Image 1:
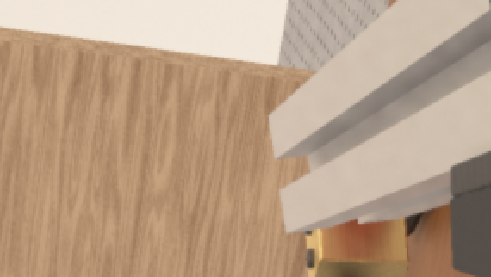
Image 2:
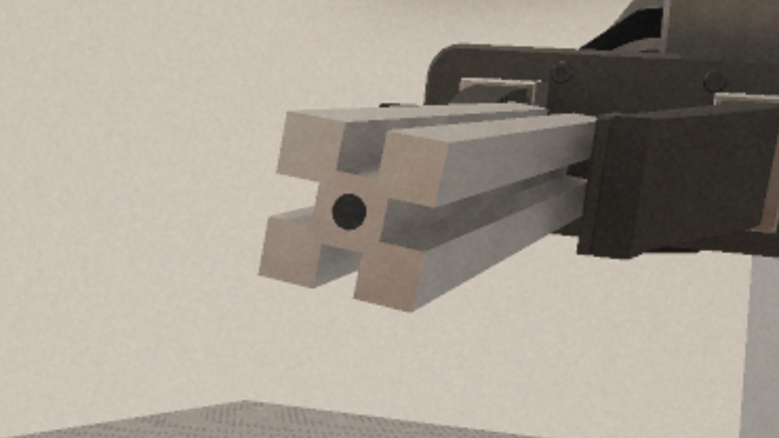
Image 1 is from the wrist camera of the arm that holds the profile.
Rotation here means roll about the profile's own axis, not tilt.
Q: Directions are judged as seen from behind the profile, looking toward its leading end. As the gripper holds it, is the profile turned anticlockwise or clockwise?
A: Anticlockwise
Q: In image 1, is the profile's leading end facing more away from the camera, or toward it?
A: Away
